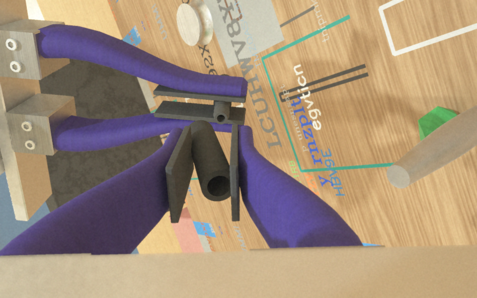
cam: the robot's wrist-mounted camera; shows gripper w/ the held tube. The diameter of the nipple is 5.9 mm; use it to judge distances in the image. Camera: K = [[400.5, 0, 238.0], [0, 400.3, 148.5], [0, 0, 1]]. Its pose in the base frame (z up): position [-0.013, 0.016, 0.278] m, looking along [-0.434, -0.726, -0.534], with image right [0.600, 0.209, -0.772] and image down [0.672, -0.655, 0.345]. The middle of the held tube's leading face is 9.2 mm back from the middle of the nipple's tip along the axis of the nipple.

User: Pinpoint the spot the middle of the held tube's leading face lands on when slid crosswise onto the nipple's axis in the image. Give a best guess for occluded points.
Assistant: [220, 128]

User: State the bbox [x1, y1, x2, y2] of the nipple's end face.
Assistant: [214, 112, 227, 124]

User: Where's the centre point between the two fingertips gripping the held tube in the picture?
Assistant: [212, 146]

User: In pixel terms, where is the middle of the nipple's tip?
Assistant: [221, 118]

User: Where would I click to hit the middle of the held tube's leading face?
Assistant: [199, 132]

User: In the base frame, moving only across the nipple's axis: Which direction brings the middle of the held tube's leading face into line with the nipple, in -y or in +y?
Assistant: +y

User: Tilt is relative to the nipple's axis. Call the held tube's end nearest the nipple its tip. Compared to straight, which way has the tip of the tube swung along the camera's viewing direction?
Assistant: Away from the camera

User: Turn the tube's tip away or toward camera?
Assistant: toward

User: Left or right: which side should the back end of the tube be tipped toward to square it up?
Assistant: Left

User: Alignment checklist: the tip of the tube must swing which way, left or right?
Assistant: right

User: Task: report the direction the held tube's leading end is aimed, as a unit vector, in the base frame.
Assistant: [-0.80, -0.40, -0.44]

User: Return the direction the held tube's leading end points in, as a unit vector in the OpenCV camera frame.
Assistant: [-0.22, -0.43, 0.87]

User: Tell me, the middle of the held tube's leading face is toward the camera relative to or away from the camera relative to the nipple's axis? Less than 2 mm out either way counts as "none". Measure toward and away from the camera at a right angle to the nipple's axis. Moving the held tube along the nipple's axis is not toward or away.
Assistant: Away

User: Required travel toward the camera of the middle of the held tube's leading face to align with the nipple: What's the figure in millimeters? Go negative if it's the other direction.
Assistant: 2.6

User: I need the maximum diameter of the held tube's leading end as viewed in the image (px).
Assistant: 28 px

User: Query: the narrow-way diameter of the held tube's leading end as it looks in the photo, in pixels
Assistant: 25 px

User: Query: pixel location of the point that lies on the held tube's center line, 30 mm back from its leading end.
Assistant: [215, 175]

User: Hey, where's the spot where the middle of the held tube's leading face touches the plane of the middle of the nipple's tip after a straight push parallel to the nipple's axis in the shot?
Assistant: [202, 122]
